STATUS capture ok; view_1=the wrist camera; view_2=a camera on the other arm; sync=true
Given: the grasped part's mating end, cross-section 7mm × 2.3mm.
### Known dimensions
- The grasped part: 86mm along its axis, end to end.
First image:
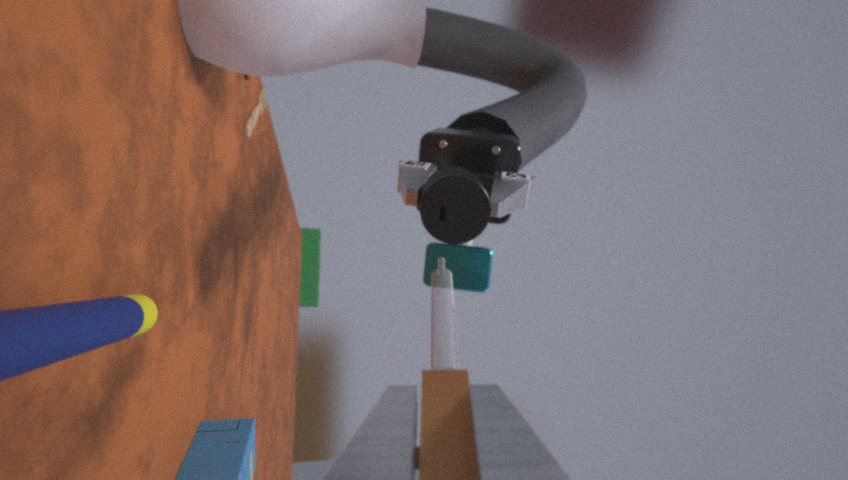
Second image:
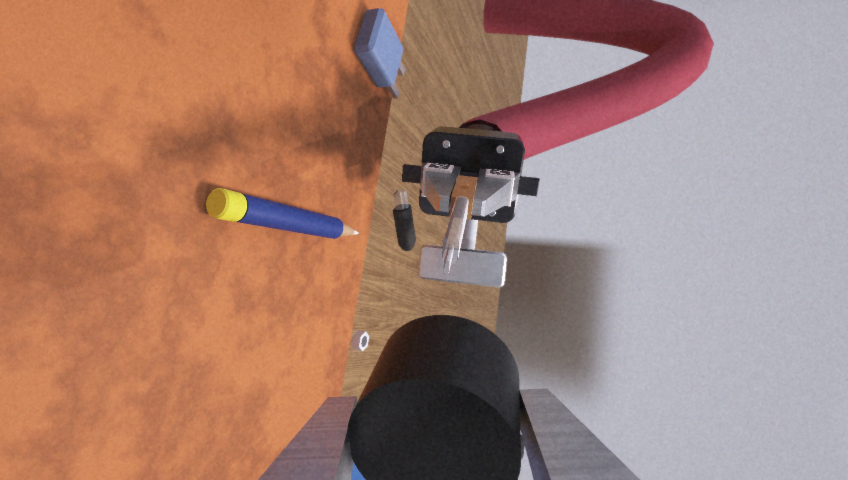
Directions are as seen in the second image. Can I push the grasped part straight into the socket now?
Not yet. Swing the grasped part's back end 3° right and 8° farther from the camera, pivoting on its leading end. Turn it 7° clockwise, as seen from its back end. Move the grasped part 3.0 mm right. Then guide it straight in.

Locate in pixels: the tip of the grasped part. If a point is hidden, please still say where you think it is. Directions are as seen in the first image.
(441, 264)

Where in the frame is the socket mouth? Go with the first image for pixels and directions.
(442, 213)

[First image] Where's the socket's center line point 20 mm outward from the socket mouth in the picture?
(444, 226)

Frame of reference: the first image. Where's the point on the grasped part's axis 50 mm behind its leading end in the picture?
(444, 368)

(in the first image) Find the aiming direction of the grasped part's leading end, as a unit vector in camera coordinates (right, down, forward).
[0.02, -0.48, 0.88]

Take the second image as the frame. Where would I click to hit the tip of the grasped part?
(446, 267)

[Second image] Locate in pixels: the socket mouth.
(422, 367)

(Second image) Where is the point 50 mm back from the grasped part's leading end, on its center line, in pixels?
(459, 212)

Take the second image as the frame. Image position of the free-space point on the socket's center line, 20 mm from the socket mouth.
(435, 326)

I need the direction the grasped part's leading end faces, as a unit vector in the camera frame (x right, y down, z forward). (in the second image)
[-0.18, 0.48, -0.86]

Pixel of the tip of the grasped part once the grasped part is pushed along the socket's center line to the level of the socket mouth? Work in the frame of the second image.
(411, 362)

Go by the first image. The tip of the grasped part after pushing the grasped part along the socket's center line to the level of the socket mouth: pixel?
(436, 215)

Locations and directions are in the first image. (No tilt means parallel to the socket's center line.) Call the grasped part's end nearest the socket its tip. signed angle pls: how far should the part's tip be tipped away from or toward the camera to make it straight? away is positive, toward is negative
+8°

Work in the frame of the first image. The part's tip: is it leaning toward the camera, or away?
toward
